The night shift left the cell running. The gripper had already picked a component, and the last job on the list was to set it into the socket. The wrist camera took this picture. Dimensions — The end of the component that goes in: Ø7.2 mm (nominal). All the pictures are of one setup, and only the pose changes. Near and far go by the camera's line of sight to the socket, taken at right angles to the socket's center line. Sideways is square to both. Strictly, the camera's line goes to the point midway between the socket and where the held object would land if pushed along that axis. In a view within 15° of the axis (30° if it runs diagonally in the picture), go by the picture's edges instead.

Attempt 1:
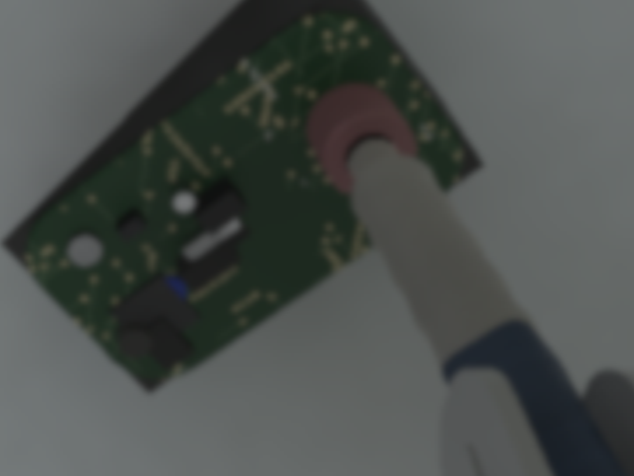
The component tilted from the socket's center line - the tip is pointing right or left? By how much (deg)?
0°
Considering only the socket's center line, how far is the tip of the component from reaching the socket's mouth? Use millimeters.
1.7 mm

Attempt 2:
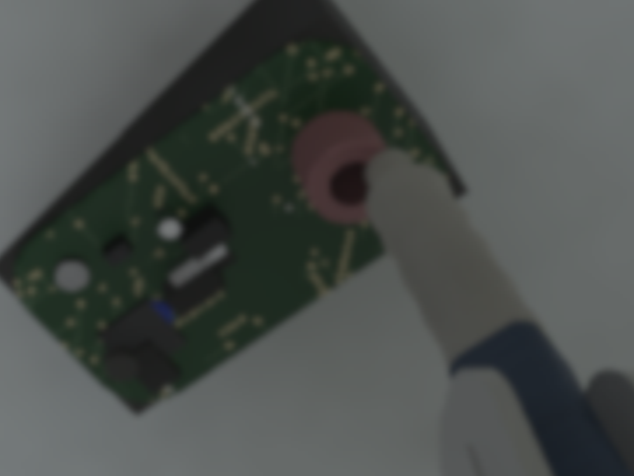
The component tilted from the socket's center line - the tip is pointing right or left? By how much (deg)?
1° right
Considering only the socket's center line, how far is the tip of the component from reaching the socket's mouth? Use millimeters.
1.0 mm

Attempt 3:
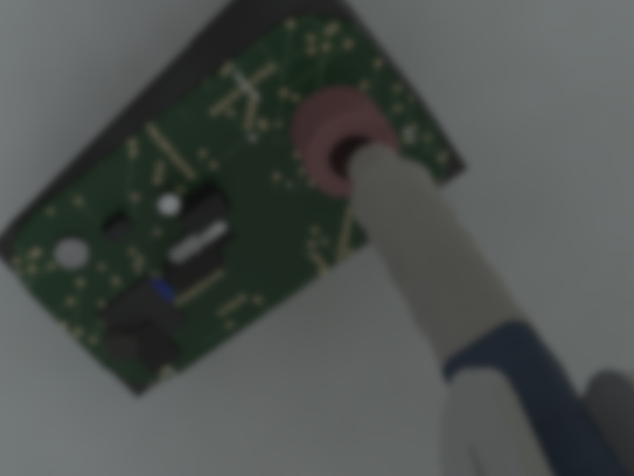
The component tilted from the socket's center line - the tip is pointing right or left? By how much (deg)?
0°
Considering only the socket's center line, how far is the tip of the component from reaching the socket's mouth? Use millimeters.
2.7 mm

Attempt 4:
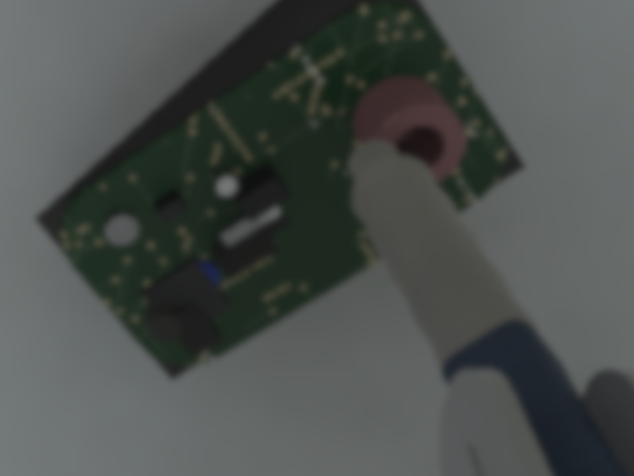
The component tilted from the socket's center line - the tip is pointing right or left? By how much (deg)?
0°
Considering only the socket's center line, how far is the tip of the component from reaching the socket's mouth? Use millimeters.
1.3 mm

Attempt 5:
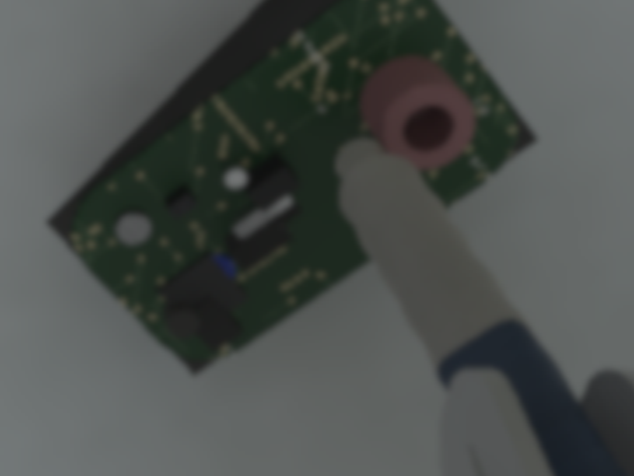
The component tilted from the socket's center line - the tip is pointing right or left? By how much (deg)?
1° left
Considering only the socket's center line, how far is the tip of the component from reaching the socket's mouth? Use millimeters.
0.4 mm

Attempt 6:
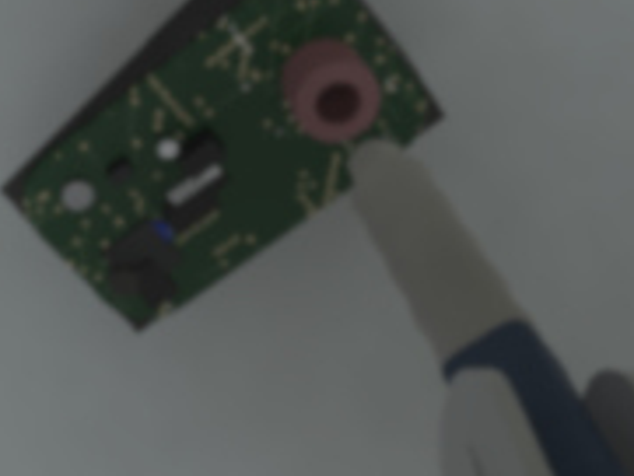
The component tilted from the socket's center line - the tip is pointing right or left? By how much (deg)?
0°
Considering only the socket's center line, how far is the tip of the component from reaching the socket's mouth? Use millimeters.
21.3 mm

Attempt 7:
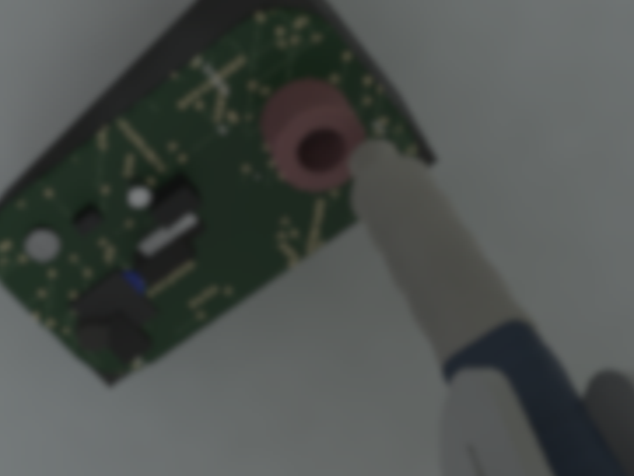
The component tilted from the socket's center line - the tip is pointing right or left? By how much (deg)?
0°
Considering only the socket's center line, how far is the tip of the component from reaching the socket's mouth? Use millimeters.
3.3 mm

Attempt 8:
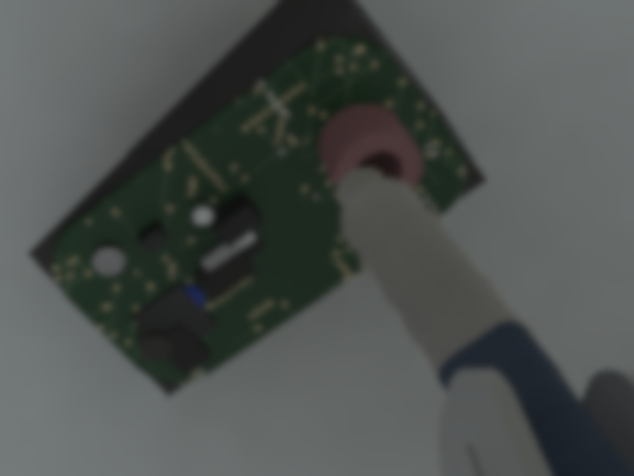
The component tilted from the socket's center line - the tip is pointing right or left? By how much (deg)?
3° left
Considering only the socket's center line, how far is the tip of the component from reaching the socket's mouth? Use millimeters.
11.5 mm
